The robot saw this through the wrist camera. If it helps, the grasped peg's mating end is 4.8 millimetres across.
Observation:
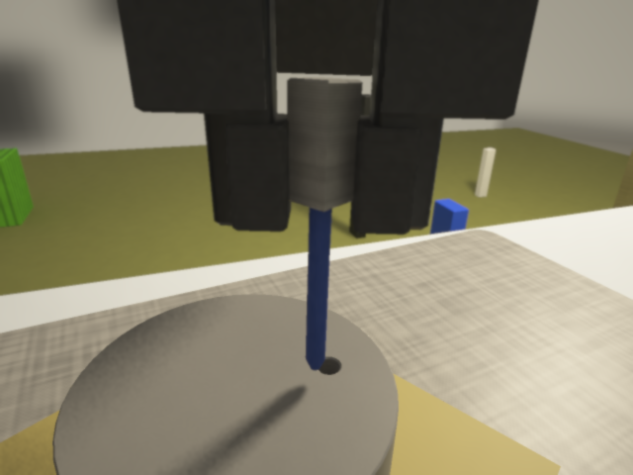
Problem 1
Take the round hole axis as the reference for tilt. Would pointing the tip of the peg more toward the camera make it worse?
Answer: Yes
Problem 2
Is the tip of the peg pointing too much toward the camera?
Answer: Yes
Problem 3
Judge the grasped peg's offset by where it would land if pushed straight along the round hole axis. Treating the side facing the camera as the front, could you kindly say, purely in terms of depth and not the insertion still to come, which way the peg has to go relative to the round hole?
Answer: Toward the back
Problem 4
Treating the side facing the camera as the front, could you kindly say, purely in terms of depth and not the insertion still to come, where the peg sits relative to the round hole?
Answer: In front of it
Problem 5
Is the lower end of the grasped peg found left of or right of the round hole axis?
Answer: Left
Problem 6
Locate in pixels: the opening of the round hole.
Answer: (328, 365)
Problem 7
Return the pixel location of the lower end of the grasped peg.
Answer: (315, 367)
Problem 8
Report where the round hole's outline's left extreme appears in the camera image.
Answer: (317, 365)
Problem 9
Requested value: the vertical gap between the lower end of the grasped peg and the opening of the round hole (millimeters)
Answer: 3.5
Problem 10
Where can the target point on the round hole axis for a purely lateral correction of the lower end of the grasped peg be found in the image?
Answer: (329, 354)
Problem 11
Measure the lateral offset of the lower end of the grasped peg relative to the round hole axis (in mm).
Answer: 5.9
